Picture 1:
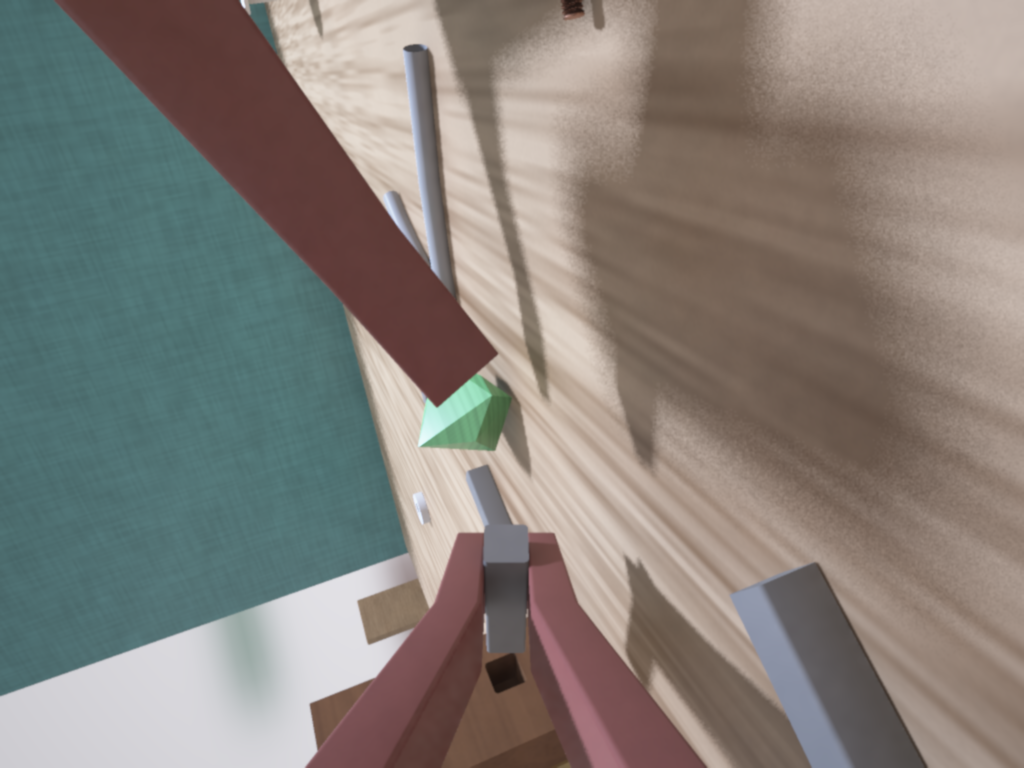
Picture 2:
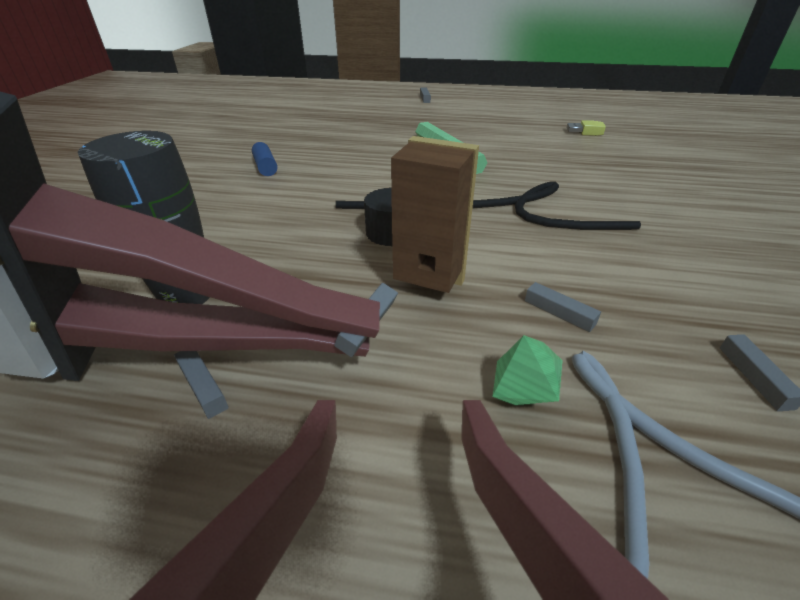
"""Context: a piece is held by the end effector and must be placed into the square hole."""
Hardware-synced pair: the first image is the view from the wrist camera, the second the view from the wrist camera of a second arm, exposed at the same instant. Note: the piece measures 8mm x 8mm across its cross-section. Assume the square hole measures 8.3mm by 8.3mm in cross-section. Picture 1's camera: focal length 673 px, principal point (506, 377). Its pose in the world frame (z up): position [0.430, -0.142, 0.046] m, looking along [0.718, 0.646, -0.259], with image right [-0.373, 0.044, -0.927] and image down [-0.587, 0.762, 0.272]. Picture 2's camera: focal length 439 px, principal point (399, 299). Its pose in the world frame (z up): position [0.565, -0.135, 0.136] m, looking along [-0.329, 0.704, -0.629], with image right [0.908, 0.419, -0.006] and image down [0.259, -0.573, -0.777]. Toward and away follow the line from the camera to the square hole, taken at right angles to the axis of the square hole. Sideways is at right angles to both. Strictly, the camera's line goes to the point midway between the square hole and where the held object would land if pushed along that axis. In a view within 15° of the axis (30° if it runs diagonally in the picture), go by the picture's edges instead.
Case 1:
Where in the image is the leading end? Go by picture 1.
(506, 634)
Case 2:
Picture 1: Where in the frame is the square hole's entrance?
(505, 672)
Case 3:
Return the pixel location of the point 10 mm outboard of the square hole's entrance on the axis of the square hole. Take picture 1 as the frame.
(503, 651)
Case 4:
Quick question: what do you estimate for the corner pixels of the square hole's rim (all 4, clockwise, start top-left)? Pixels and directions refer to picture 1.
(483, 664), (514, 651), (527, 681), (495, 694)
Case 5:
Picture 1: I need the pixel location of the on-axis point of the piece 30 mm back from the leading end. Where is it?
(506, 551)
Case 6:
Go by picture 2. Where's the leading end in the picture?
(387, 293)
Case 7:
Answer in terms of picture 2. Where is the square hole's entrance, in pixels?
(426, 262)
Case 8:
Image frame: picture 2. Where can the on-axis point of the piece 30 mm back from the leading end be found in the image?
(349, 341)
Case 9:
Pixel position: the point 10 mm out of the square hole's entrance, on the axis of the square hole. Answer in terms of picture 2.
(418, 274)
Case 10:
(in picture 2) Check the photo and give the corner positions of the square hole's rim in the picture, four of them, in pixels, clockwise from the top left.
(418, 253), (435, 257), (434, 272), (417, 268)
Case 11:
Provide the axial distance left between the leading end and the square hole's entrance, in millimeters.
28.4 mm
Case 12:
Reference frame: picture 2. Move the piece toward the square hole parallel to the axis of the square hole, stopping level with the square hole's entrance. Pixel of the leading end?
(413, 258)
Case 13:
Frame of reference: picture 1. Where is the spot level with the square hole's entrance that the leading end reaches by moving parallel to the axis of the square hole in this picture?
(512, 698)
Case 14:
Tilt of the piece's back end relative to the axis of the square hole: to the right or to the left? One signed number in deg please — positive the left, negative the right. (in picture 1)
-2.8
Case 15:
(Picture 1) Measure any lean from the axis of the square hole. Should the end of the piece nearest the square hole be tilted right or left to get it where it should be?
right
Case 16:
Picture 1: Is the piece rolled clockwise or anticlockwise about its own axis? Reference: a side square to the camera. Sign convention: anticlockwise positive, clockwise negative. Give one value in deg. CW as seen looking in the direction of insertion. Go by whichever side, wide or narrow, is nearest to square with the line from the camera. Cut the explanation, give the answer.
0.0
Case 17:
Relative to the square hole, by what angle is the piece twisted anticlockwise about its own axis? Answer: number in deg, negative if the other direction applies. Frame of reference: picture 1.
-21.9
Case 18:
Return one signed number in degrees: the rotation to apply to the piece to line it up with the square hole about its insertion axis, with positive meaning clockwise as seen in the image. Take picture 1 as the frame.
-21.9
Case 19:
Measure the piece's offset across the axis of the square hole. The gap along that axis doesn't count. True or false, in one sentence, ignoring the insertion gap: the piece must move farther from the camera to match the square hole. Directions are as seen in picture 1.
True, it must move farther from the camera.
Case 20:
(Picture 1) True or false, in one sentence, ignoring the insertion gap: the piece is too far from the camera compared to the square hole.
False, it is not too far from the camera.
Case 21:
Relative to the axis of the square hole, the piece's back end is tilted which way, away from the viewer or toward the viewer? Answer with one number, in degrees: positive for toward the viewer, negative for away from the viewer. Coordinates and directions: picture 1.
2.3
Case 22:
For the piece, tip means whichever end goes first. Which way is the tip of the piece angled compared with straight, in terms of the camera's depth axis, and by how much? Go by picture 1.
Away from the camera, 2.3°
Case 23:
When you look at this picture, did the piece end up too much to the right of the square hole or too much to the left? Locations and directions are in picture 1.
right
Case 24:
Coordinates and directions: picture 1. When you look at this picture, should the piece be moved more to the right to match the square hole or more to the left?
left
